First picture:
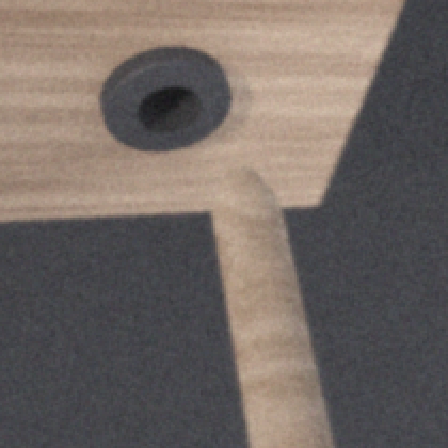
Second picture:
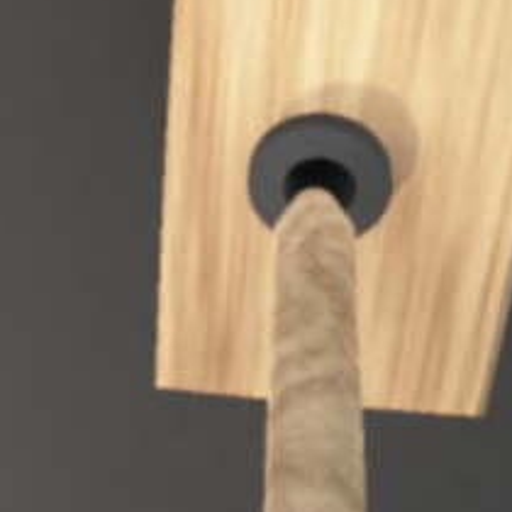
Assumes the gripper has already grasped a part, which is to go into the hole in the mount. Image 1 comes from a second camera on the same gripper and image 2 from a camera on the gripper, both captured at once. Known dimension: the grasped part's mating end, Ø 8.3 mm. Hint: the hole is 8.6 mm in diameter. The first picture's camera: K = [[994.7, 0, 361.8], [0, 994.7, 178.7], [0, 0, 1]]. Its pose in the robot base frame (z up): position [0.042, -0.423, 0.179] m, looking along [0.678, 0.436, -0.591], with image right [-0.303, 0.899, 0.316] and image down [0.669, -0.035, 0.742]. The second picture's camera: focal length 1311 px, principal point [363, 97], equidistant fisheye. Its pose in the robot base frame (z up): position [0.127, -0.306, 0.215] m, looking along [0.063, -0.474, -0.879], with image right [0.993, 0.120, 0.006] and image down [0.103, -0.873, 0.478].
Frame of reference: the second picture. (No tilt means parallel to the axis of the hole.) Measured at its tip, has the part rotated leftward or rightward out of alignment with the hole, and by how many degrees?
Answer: Leftward, 2°
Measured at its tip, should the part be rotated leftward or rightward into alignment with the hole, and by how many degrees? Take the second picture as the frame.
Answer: Rightward, 2°
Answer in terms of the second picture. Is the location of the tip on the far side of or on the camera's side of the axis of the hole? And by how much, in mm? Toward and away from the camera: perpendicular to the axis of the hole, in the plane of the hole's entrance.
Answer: Camera's side, 6.3 mm
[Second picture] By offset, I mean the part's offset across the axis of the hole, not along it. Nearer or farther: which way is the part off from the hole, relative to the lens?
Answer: Nearer
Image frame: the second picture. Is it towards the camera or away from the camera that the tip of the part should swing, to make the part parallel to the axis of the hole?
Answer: Away
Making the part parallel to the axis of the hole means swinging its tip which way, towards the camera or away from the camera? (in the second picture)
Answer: Away
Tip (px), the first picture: [240, 177]
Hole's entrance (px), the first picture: [169, 110]
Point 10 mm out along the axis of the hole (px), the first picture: [185, 166]
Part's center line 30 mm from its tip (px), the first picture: [281, 390]
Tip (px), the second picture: [314, 204]
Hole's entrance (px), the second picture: [319, 188]
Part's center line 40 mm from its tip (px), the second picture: [315, 505]
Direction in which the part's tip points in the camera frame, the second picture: [-0.03, -0.56, 0.83]
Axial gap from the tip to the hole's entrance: 13.0 mm
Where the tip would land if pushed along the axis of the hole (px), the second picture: [317, 142]
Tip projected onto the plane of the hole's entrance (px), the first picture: [216, 105]
